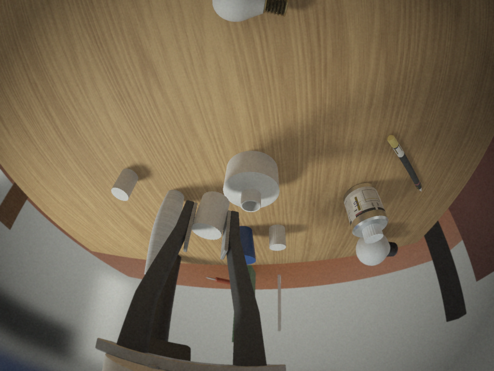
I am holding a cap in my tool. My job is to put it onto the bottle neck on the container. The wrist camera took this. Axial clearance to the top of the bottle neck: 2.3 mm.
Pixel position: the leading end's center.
[215, 200]

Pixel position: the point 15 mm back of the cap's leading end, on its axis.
[210, 216]

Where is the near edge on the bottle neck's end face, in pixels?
[252, 200]

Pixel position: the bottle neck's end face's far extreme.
[249, 212]

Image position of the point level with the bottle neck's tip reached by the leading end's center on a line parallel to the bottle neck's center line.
[216, 198]

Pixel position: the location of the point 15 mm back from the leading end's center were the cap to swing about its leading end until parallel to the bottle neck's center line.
[213, 217]

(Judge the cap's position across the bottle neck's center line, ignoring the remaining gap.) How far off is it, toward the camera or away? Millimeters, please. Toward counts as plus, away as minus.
+5.1 mm

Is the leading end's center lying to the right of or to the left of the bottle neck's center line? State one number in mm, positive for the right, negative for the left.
-27.7

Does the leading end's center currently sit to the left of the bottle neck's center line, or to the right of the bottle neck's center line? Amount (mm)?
27.7 mm left
